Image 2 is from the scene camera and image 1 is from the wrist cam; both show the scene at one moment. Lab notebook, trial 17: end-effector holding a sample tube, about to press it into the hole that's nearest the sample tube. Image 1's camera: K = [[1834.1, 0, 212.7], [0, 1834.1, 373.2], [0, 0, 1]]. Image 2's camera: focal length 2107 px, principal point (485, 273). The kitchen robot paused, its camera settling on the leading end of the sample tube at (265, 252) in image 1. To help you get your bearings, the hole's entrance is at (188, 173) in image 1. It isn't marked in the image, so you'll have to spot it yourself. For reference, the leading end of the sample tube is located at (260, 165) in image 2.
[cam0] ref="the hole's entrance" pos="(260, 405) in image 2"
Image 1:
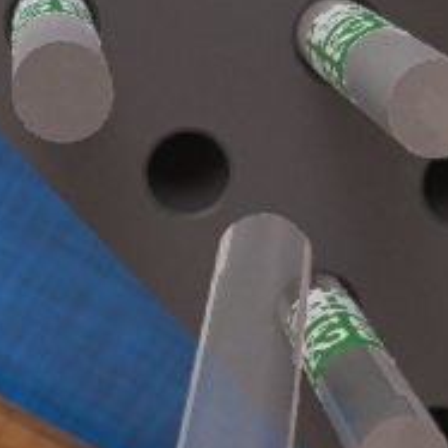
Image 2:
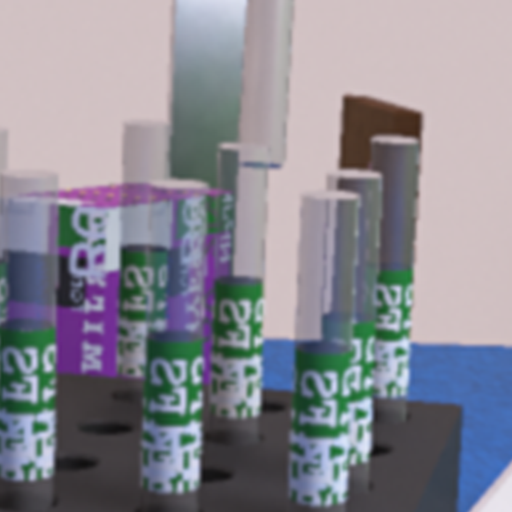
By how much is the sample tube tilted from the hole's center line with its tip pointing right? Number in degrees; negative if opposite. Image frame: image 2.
-1

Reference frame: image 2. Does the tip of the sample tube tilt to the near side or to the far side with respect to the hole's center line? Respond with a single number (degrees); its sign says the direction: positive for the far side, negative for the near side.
-17

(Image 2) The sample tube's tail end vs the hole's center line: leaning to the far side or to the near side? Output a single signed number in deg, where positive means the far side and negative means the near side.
17

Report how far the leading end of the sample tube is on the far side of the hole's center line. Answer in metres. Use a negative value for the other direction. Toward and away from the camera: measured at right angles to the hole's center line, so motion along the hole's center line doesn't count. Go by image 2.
-0.0028

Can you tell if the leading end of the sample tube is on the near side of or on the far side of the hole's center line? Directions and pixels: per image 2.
Near side

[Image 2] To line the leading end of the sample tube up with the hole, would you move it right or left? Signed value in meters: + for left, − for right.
-0.0015

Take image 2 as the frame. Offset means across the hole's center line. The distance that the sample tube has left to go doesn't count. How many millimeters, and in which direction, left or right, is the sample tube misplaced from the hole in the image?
1.5 mm, left
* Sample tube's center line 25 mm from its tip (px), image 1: (243, 397)
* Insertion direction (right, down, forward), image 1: [-0.10, -0.29, 0.95]
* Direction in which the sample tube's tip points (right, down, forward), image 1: [0.09, -0.49, 0.87]
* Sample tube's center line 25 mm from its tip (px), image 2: (268, 22)
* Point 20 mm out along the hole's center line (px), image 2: (264, 294)
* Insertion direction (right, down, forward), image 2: [-0.06, 0.98, 0.19]
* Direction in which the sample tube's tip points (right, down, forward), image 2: [-0.05, 0.99, -0.10]
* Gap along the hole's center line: 0.0430 m
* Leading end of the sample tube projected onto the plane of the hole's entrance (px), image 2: (251, 409)
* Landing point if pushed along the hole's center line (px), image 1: (215, 161)

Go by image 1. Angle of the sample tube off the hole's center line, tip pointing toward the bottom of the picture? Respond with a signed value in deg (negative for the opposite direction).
-12
